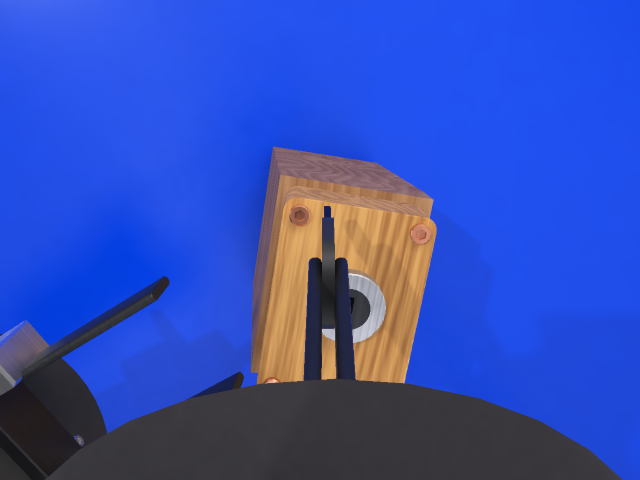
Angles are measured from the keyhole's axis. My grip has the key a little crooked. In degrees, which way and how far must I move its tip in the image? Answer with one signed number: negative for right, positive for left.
5°
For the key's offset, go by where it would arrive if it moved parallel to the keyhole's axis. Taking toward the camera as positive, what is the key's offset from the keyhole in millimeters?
35.0 mm
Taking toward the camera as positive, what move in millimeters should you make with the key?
-35.0 mm
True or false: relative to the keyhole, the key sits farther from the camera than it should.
False
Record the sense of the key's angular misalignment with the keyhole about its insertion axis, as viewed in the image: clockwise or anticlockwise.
anticlockwise
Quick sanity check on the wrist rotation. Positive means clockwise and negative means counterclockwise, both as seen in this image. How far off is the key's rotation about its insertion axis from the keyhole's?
-10°
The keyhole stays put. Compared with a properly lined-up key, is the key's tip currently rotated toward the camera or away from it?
The tip is rotated 14° toward the camera.
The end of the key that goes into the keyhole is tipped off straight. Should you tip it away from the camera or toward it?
away
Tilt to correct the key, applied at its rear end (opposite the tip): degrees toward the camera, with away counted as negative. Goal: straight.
14°
